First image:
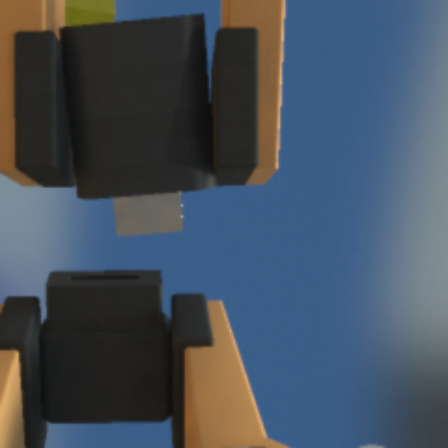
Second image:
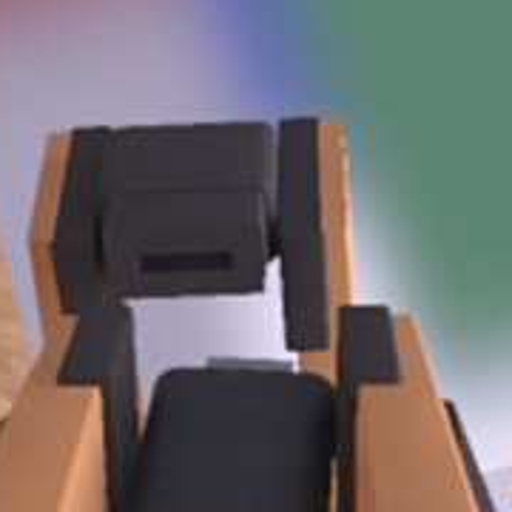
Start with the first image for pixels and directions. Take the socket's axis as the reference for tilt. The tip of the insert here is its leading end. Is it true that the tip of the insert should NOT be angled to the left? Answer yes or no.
no
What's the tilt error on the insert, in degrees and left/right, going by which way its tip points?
4° right
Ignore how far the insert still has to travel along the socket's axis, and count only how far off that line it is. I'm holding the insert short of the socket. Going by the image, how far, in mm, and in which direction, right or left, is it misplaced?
7.6 mm, right
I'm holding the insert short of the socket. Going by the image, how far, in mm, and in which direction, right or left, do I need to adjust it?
7.6 mm, left
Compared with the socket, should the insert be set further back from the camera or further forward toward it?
Further back
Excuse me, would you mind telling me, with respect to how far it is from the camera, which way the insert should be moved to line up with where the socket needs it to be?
Farther from the camera
